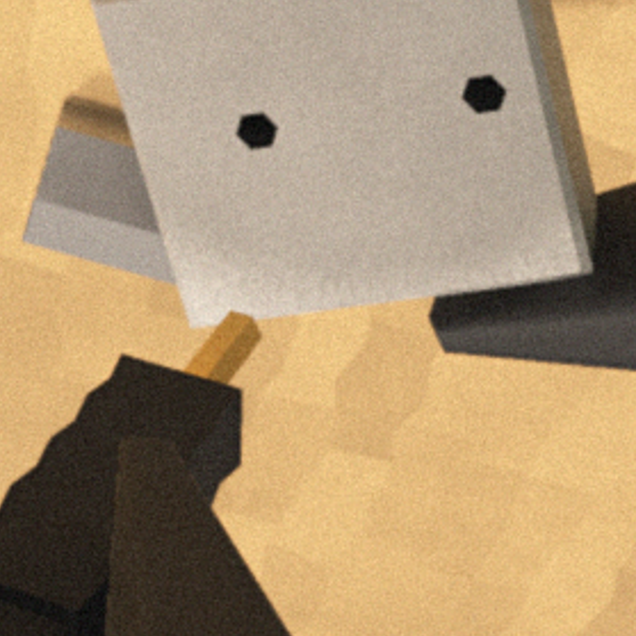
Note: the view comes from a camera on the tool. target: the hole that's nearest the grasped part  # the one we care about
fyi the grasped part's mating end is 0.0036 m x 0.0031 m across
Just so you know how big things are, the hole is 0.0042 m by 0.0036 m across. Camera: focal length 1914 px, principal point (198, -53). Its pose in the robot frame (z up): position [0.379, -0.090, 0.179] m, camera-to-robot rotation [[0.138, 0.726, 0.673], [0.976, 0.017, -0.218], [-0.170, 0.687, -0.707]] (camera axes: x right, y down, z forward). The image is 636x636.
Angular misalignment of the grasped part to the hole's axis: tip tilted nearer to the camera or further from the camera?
Nearer
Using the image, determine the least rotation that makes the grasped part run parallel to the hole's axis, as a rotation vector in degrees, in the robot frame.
[-12, -2, -5]
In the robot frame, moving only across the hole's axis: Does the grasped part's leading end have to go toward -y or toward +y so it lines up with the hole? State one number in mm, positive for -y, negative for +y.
5.5
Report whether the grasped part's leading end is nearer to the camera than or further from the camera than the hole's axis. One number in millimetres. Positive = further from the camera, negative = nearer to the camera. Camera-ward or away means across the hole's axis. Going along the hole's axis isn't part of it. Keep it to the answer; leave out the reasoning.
-2.9
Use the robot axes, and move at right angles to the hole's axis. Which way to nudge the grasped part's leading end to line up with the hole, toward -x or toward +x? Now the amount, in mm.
0.9 mm +x
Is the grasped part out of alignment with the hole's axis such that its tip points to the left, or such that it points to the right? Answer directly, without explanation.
Right
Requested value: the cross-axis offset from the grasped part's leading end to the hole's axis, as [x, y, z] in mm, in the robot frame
[0.9, -5.5, 0.4]
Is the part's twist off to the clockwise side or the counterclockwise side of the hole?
clockwise
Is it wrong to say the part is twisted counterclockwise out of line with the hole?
Yes
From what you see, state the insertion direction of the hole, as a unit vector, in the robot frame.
[0.39, 0.00, -0.92]
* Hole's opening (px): (256, 131)
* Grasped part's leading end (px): (241, 329)
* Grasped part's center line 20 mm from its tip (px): (120, 488)
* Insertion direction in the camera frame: [0.21, -0.35, 0.91]
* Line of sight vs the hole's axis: 28°
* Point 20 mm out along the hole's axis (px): (213, 235)
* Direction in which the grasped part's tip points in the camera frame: [0.42, -0.36, 0.83]
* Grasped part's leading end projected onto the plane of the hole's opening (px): (315, 124)
